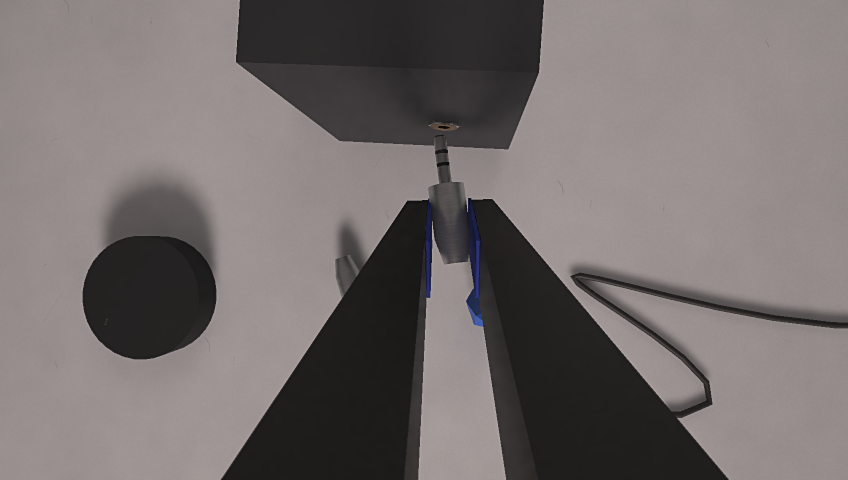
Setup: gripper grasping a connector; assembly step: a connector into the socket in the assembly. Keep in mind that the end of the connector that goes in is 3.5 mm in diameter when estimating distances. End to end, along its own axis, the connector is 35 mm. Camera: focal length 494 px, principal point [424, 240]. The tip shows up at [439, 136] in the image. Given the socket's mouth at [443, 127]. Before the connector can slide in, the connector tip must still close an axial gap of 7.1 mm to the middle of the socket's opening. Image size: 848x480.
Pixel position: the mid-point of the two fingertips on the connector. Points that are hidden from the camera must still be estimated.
[449, 222]
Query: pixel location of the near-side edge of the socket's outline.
[443, 125]
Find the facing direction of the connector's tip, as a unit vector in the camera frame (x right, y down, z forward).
[-0.13, -0.99, 0.08]
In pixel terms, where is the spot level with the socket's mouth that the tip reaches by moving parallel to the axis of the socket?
[441, 110]
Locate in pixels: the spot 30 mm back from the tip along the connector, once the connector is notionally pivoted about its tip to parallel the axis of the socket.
[432, 244]
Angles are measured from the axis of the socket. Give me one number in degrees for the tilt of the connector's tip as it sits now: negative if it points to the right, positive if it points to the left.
+11°
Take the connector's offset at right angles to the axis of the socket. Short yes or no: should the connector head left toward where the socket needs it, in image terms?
No
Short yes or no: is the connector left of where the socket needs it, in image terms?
Yes
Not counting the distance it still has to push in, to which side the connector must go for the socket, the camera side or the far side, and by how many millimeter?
To the far side, 20 mm.
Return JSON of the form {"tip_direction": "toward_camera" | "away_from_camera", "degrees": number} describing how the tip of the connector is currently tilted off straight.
{"tip_direction": "away_from_camera", "degrees": 5}
